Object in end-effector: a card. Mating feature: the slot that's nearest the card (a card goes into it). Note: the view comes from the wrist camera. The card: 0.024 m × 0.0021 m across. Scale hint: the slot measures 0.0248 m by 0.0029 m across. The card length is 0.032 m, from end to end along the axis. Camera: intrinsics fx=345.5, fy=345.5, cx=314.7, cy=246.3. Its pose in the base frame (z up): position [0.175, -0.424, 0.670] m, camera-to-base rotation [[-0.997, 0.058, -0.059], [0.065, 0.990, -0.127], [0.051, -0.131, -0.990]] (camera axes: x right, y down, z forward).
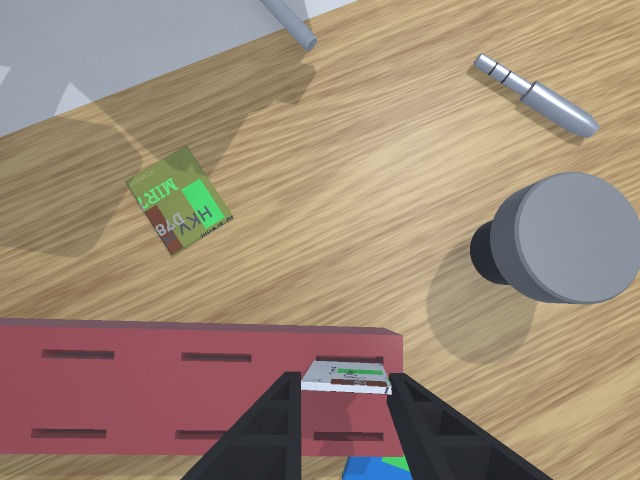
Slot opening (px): [349, 360]
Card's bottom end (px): [347, 365]
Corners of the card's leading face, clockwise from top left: [313, 360], [381, 363], [381, 369], [313, 366]
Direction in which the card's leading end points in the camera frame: [0.11, 0.15, 0.98]
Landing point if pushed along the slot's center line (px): [346, 363]
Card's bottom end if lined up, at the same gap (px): [351, 362]
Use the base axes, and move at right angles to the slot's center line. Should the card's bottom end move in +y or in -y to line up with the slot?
-y
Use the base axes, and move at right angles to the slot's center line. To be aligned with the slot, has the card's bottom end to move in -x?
Yes
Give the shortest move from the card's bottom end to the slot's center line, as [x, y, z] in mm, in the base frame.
[-1.5, -1.0, 0.0]
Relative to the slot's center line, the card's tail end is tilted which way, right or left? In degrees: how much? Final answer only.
9 degrees left
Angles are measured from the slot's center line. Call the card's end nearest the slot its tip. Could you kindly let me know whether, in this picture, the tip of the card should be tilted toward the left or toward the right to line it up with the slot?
The tip should be tilted toward the left.
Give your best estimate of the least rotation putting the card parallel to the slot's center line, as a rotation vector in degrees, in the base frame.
[-2, -9, 0]
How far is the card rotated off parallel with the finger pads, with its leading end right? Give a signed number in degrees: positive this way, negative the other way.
9
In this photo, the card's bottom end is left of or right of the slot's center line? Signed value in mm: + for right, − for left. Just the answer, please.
-1.4
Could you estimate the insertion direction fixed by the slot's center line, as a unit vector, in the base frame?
[0.00, 0.00, -1.00]
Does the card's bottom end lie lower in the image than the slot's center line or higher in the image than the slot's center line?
Lower
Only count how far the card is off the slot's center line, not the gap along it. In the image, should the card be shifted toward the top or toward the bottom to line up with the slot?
Toward the top
